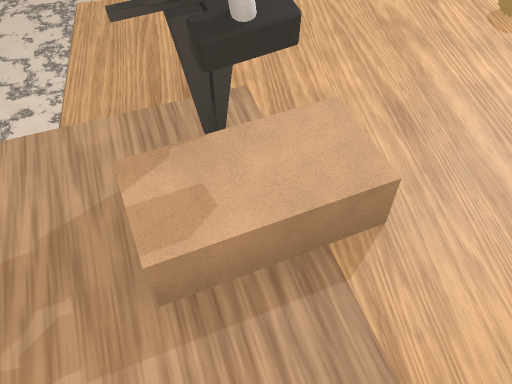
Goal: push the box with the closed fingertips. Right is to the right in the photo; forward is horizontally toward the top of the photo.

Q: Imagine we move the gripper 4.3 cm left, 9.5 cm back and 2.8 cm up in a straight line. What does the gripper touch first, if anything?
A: The box
